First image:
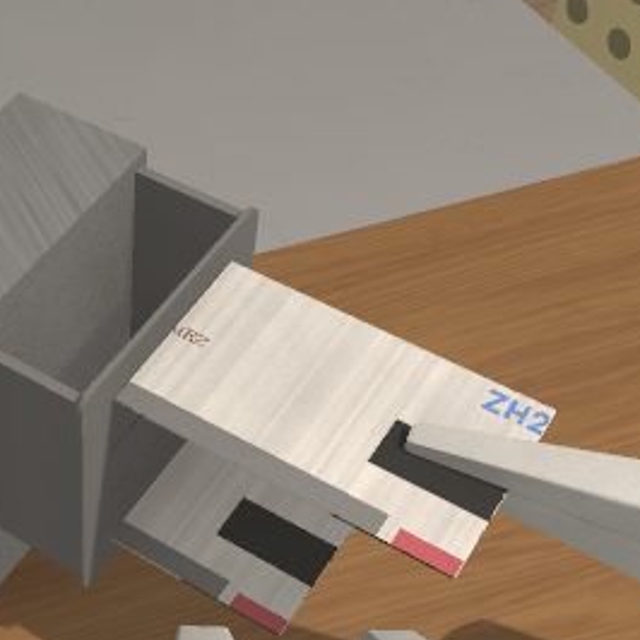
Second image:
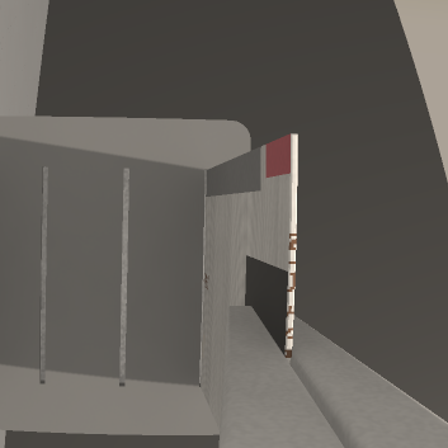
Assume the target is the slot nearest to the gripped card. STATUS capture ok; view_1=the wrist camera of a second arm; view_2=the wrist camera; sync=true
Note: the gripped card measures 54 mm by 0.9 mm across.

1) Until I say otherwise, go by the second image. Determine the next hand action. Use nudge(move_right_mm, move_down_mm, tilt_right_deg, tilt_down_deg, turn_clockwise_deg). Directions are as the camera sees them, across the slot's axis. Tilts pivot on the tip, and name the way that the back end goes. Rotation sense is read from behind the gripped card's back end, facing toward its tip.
nudge(0.0, 0.0, 0, 0, 0)
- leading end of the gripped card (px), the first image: (174, 328)
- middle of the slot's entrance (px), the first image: (174, 327)
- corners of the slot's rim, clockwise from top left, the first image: (229, 261), (229, 265), (114, 398), (114, 395)
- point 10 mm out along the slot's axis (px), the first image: (209, 345)
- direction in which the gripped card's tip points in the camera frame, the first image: [-0.81, -0.43, 0.40]
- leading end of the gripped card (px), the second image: (205, 280)
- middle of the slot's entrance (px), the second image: (205, 280)
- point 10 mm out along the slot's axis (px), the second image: (210, 284)
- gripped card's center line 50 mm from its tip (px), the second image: (239, 310)
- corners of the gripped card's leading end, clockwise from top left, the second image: (206, 175), (209, 175), (204, 380), (200, 380)
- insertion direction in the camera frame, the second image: [0.00, 0.03, 1.00]
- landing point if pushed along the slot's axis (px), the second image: (205, 279)
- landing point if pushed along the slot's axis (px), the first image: (174, 327)
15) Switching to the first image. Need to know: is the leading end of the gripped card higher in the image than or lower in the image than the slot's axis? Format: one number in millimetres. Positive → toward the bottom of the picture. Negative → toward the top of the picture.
0.0
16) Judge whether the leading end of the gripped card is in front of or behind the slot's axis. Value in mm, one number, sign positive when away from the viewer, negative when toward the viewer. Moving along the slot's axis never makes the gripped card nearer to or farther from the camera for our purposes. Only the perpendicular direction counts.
0.0
